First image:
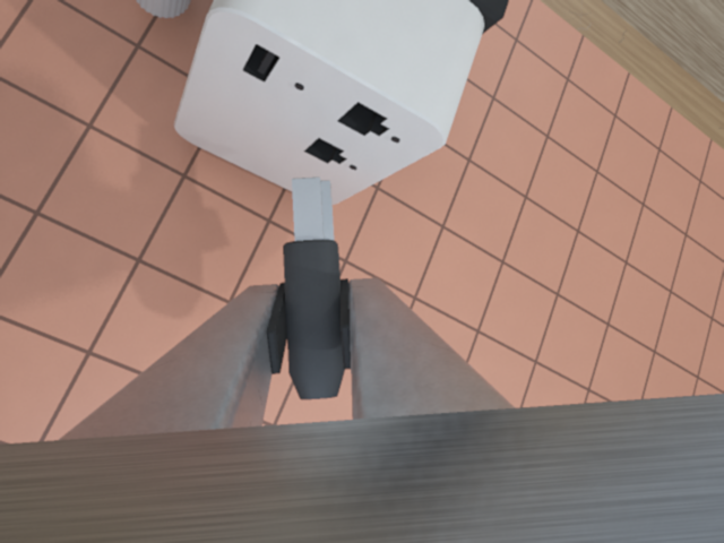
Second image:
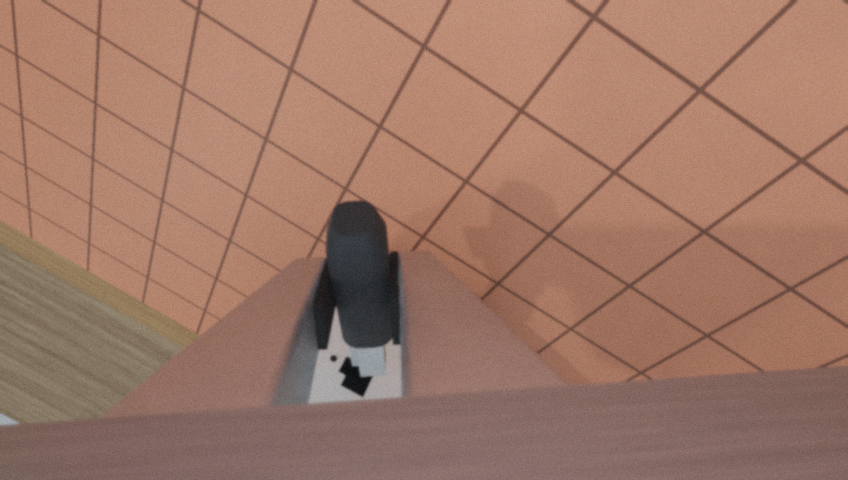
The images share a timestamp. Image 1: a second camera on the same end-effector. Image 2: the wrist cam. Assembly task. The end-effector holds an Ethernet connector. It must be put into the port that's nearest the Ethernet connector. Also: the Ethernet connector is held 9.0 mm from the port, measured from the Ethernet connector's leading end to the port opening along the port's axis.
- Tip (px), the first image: [307, 183]
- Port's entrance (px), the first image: [323, 151]
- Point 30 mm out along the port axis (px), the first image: [279, 263]
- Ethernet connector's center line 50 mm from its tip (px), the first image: [319, 392]
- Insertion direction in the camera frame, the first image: [0.32, -0.92, 0.24]
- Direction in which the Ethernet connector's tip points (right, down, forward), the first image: [-0.06, -0.99, 0.11]
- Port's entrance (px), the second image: [360, 373]
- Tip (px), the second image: [373, 357]
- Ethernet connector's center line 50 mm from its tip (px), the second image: [354, 221]
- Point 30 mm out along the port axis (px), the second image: [397, 321]
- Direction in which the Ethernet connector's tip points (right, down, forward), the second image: [0.02, 0.70, 0.71]
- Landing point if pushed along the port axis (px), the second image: [363, 371]
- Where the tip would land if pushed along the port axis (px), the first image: [320, 151]
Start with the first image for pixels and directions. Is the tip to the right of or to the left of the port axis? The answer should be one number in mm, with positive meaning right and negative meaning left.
-0.6
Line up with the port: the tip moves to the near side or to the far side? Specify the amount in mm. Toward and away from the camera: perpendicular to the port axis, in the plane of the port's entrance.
Near side, 0.8 mm
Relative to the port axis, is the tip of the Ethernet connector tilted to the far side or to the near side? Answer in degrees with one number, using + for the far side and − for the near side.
-3
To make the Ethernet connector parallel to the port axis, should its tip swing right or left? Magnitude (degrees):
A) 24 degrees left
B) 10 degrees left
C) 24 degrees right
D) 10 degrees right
C
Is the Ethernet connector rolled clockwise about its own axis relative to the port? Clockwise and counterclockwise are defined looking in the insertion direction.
No
